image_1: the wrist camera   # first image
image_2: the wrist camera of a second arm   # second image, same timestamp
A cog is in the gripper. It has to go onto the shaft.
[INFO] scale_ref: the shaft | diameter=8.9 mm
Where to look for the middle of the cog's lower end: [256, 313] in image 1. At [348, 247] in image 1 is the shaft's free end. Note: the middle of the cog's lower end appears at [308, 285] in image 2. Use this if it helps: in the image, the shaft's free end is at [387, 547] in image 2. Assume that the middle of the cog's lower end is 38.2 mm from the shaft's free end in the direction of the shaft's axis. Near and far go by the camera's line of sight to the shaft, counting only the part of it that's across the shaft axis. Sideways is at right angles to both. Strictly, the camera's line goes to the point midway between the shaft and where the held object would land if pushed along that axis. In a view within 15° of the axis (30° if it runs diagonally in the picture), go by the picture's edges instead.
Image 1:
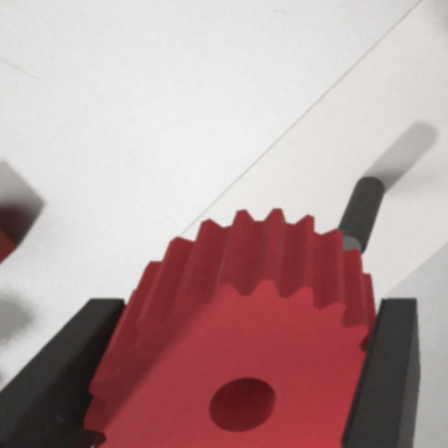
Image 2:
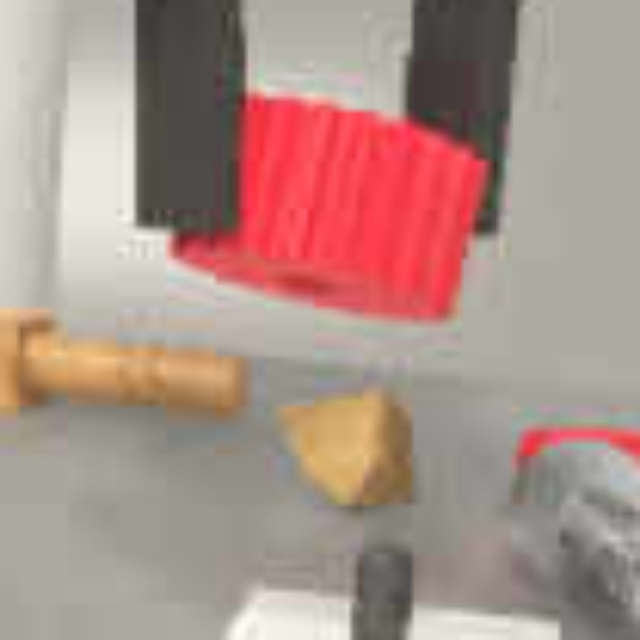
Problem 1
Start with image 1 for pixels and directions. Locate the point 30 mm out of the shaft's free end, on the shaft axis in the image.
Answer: [313, 339]
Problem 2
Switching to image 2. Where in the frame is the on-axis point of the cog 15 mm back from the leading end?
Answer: [331, 190]
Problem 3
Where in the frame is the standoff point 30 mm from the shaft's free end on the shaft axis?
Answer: [403, 351]
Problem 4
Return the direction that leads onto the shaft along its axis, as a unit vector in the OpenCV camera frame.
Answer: [-0.06, 0.99, 0.14]
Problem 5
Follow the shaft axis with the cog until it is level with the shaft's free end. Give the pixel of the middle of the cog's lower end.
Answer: [290, 530]
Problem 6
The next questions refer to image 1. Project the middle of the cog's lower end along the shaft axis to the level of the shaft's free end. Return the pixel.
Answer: [314, 198]
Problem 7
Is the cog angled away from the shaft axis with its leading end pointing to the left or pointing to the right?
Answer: Left
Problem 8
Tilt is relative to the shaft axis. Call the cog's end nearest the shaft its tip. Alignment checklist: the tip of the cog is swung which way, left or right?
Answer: left
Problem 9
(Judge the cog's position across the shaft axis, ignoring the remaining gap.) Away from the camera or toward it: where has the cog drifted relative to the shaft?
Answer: Toward it
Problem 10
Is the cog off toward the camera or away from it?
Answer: toward
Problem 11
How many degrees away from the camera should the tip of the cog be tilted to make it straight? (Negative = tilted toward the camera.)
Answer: -12°
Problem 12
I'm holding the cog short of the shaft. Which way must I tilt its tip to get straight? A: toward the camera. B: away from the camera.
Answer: A
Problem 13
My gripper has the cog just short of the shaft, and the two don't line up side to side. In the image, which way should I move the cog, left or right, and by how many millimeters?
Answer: Right, 12.5 mm
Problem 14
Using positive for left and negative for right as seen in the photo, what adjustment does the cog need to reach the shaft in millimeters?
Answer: -12.5 mm
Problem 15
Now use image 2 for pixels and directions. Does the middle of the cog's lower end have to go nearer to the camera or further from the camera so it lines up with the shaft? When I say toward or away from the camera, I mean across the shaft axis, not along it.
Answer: Nearer
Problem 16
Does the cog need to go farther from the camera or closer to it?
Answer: Closer to the camera, by 6.1 mm.
